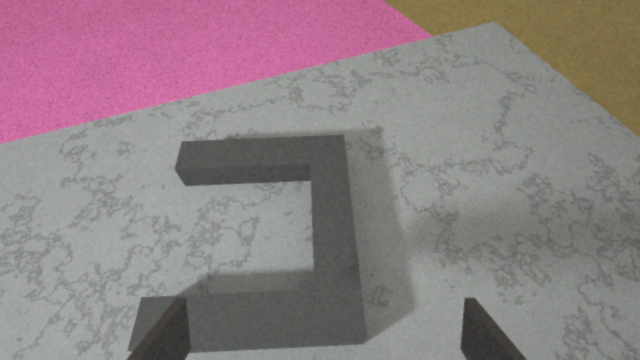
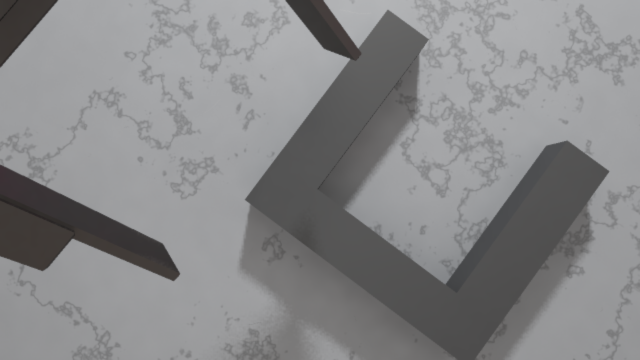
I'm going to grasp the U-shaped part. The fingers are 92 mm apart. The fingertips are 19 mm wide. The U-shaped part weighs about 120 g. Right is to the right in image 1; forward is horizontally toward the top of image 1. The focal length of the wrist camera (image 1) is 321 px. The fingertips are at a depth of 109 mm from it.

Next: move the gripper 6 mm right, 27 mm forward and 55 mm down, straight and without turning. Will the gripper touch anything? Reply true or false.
true
